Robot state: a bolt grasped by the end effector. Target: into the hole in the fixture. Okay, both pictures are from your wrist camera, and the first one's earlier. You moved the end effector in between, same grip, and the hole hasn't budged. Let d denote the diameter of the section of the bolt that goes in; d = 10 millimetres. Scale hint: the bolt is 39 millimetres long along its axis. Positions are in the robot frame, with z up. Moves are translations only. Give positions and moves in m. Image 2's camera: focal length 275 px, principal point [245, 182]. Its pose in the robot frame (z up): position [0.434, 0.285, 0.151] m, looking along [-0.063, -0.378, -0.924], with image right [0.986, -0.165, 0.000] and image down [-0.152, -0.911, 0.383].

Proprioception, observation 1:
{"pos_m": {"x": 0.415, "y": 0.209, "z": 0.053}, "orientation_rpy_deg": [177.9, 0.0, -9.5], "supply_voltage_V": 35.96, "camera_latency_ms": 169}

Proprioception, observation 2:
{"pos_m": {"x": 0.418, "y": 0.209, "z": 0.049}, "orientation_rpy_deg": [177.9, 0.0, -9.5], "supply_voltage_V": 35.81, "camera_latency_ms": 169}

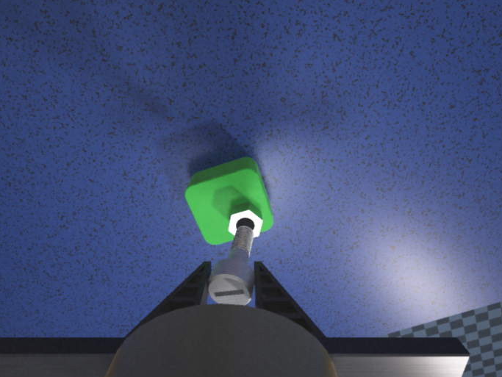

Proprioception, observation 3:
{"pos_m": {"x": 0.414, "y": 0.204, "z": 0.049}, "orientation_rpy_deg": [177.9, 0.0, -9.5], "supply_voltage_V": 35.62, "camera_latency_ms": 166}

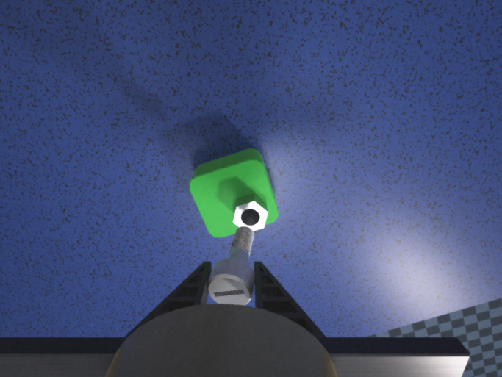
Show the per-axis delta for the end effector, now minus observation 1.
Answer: {"x": -0.001, "y": -0.005, "z": -0.004}
